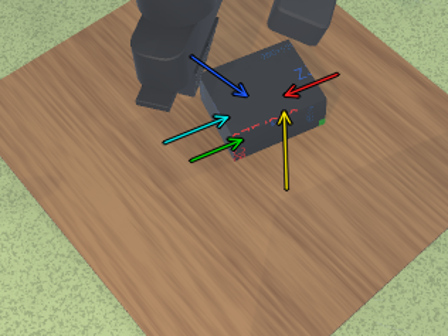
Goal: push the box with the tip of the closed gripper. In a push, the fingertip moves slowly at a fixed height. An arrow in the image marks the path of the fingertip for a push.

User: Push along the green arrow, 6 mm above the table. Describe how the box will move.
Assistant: It slides, and turns counterclockwise by about 15° (seen from above).
